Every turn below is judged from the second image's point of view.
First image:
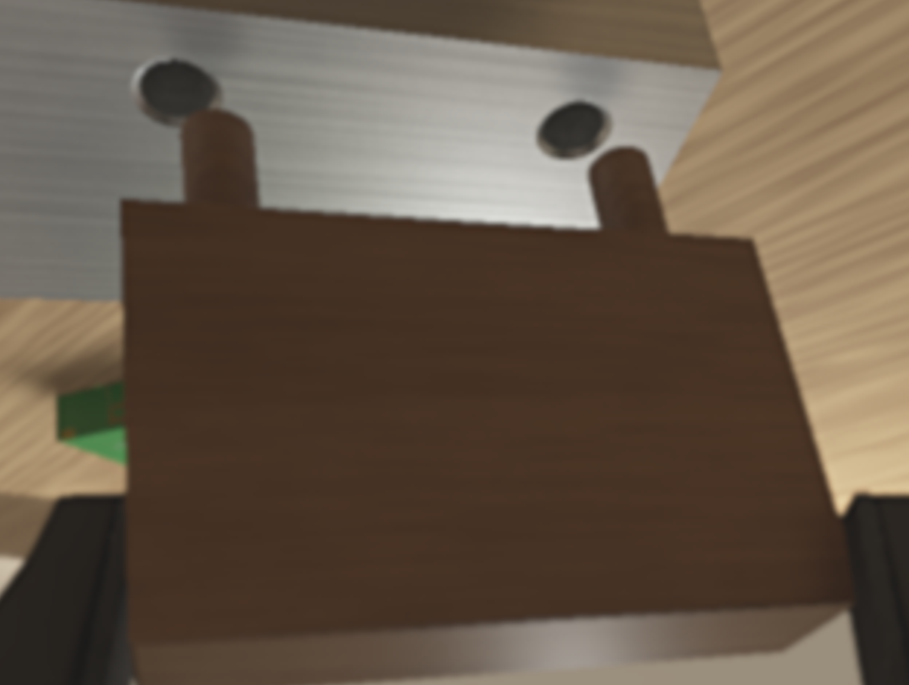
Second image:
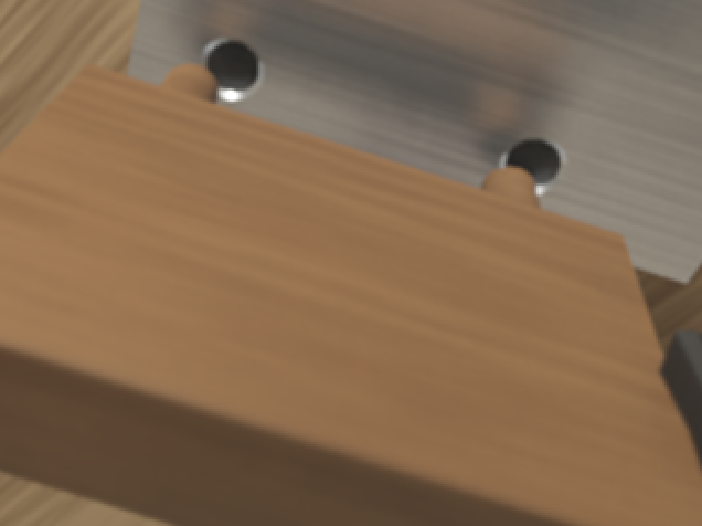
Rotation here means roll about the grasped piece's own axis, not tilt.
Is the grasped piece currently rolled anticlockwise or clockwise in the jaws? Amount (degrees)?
clockwise, 15°
